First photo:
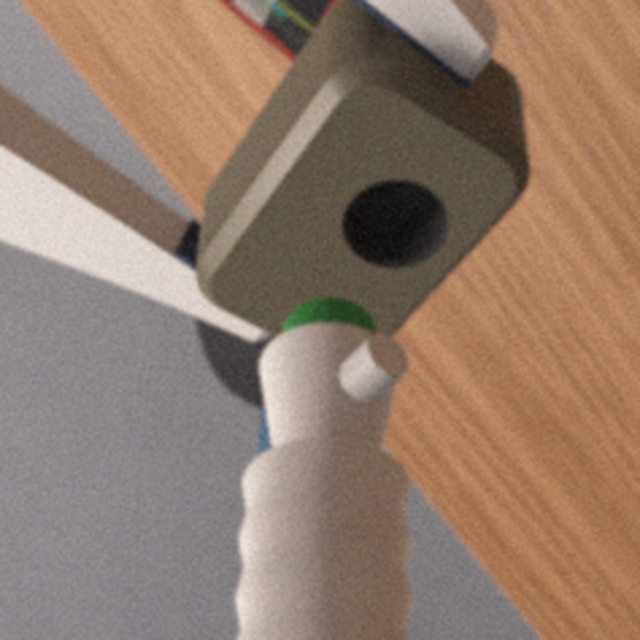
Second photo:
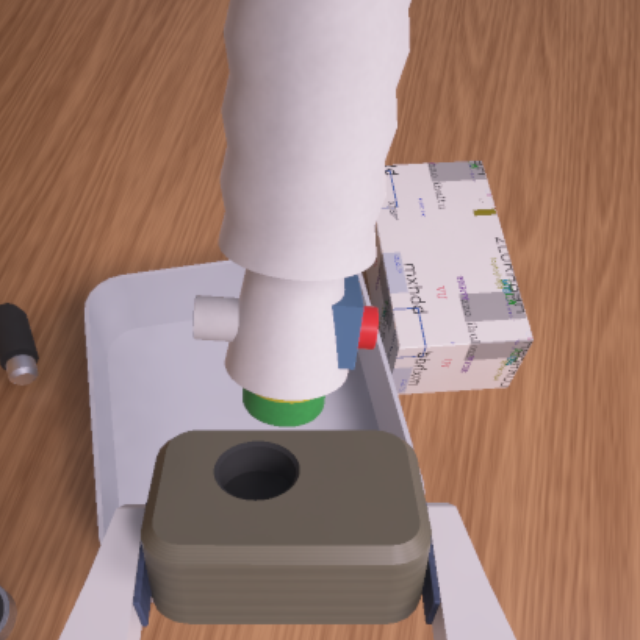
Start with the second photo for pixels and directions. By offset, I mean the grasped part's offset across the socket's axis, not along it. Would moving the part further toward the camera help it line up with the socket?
No
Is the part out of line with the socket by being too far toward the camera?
Yes
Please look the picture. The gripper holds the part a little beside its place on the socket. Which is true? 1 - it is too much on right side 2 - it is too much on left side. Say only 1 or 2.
1
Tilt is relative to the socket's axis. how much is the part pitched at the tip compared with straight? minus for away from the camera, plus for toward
+3°
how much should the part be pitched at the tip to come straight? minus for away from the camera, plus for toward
-3°
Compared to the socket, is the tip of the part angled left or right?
Left.
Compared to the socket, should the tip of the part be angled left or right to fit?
Right.
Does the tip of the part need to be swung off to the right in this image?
Yes.
